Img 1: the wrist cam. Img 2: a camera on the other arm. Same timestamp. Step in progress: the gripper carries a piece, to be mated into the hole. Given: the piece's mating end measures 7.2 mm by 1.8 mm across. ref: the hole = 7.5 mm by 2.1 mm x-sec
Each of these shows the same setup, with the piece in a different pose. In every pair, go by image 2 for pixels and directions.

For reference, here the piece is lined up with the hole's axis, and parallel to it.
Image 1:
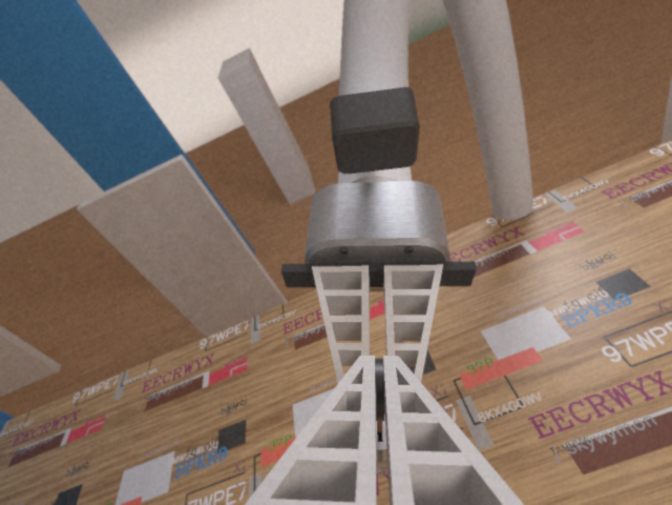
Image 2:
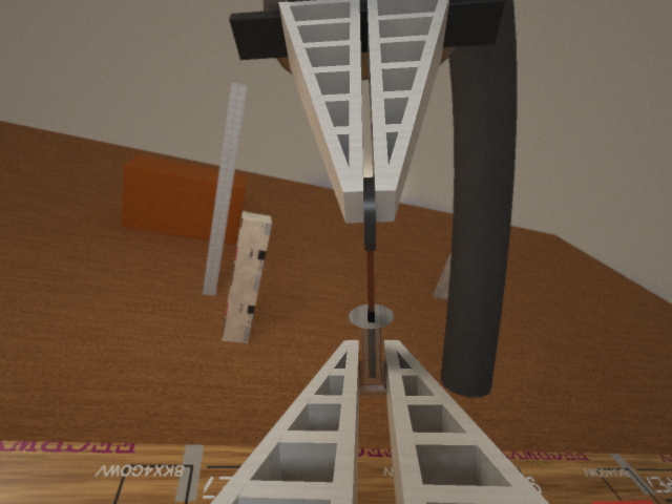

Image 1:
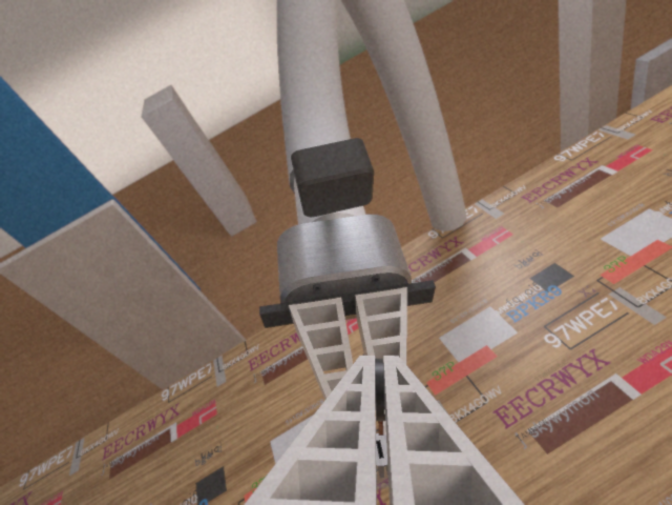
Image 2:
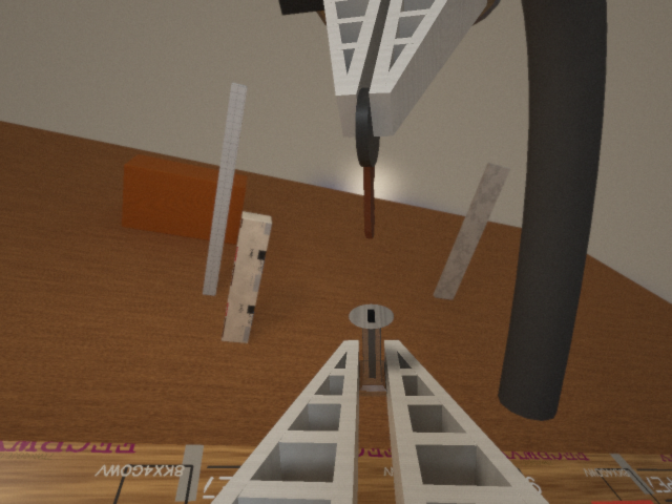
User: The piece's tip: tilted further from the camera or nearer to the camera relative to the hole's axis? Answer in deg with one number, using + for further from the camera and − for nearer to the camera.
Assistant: 0
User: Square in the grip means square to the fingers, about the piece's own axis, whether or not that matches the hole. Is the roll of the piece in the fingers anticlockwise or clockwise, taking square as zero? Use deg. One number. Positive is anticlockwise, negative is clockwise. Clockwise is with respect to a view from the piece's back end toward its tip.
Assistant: 0
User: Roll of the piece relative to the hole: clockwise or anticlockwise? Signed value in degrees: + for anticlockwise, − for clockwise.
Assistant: -11
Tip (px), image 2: [370, 237]
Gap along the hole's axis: 23.2 mm

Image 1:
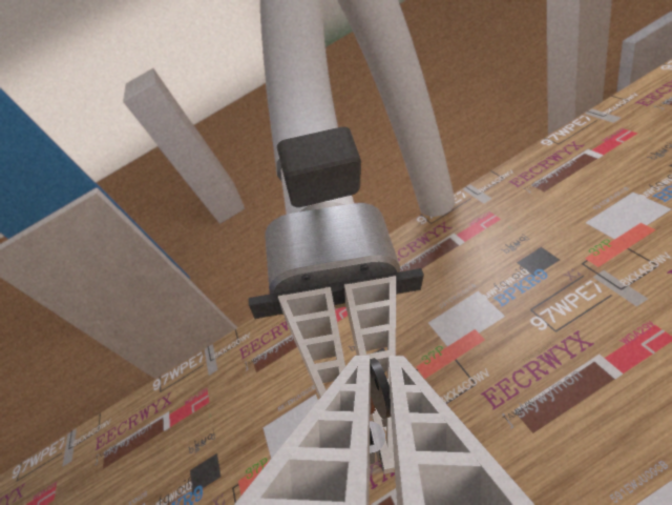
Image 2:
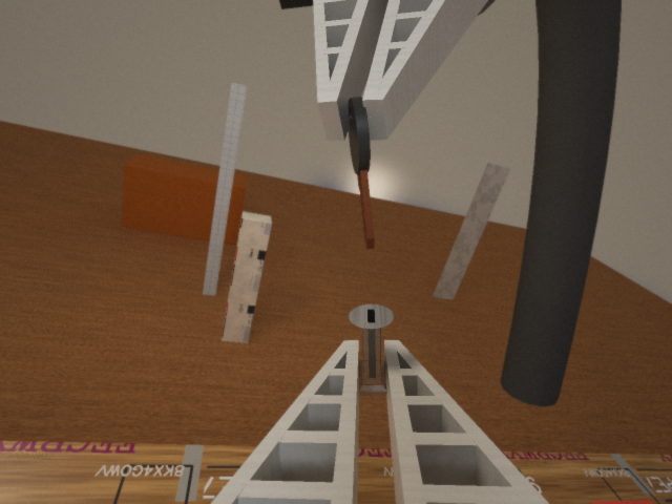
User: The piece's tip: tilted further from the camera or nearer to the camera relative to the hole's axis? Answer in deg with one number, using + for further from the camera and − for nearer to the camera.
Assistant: -15
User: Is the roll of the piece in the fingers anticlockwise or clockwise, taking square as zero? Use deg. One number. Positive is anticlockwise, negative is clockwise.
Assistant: 20
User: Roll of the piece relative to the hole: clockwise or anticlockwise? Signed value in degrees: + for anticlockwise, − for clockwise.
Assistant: 8
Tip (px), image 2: [370, 248]
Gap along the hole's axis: 22.1 mm

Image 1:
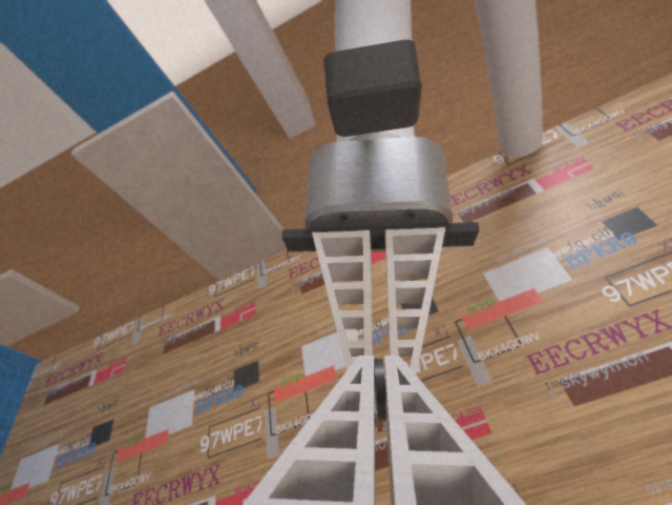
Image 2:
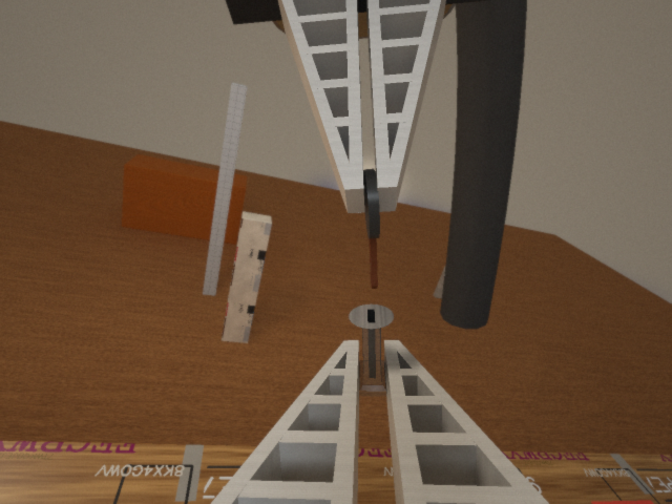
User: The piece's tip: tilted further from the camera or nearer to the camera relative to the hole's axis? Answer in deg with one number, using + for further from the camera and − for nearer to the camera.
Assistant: 10
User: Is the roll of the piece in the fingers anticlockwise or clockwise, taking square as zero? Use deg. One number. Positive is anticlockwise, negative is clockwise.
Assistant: 4
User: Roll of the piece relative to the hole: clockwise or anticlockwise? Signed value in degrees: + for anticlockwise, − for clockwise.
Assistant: 4
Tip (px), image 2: [374, 286]
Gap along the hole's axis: 3.0 mm

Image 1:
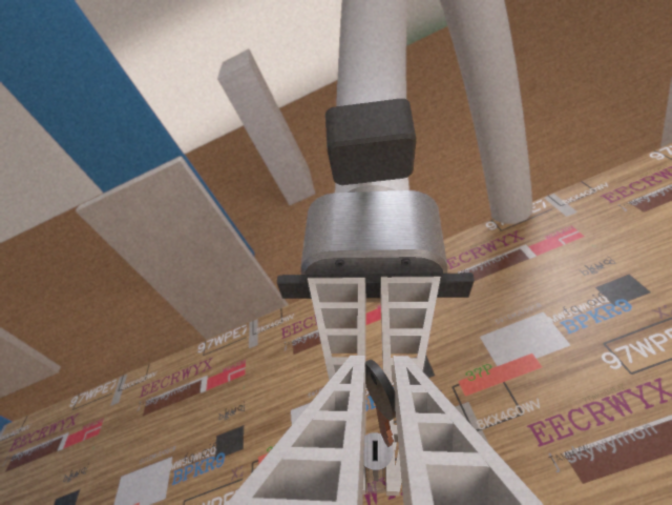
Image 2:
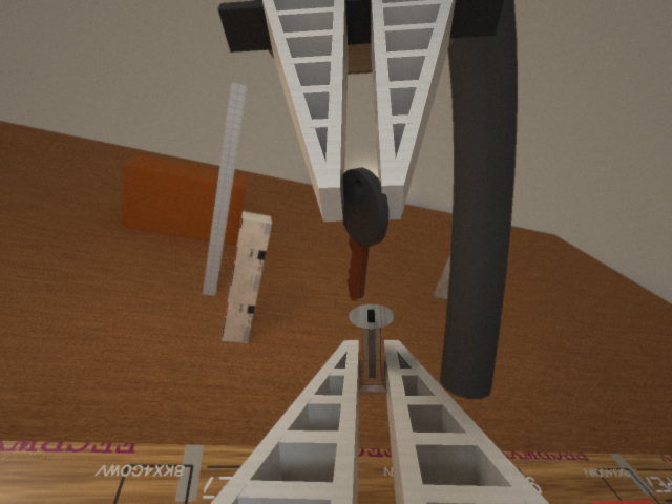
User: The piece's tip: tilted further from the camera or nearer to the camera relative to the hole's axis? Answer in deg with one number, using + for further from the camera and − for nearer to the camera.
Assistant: 11
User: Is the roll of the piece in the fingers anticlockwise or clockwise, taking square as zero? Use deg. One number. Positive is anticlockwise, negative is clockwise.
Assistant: 31
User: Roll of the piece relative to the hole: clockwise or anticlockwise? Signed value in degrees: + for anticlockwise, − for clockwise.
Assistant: 32
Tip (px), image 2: [353, 297]
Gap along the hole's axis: 6.2 mm

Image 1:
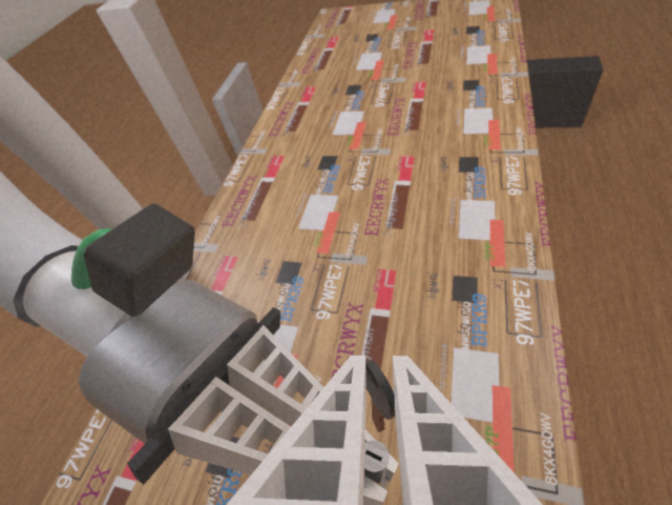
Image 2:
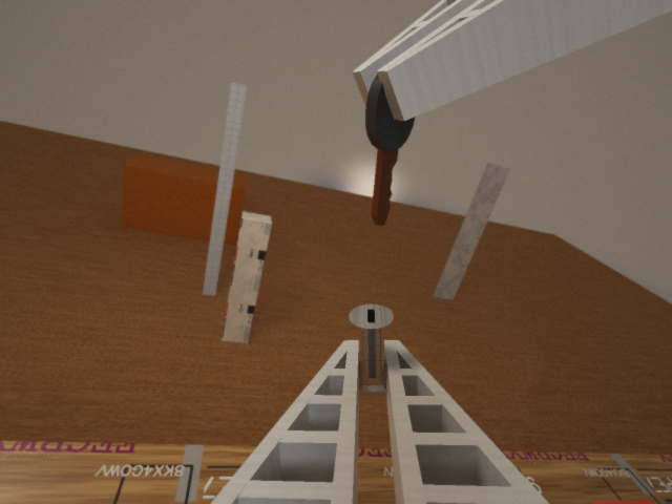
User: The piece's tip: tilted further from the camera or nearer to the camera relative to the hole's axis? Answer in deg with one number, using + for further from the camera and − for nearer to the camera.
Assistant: -1
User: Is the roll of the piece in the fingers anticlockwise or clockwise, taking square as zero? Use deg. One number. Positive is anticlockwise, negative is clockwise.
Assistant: 30
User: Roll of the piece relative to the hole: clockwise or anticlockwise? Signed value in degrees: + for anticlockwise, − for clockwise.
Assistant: -35
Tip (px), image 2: [380, 224]
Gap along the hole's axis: 27.4 mm
